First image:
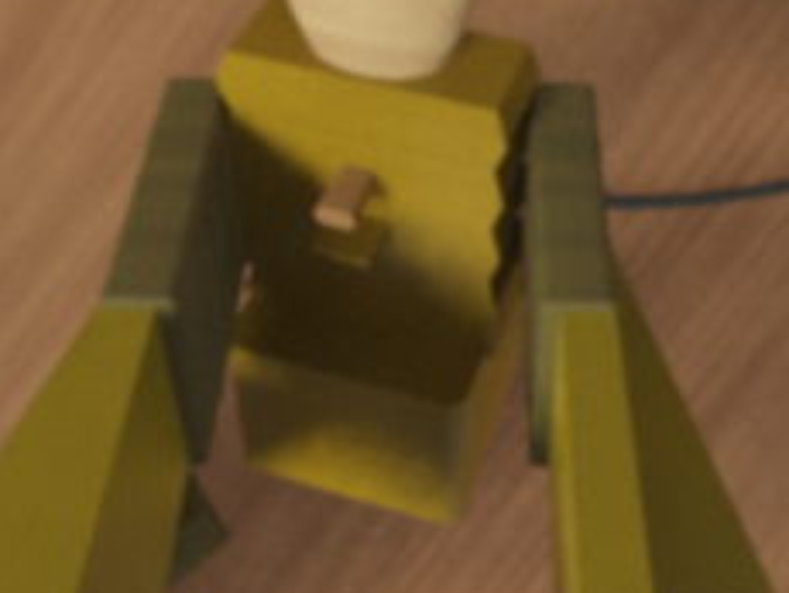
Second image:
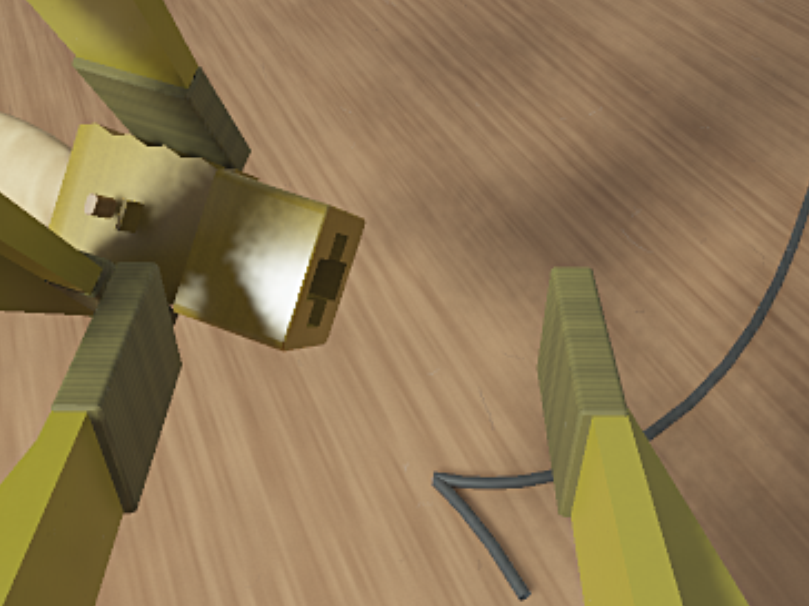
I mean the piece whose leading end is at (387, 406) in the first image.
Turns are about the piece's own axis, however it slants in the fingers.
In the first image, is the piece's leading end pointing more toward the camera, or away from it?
Away
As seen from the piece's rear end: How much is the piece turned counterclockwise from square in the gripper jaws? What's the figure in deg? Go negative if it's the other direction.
-17
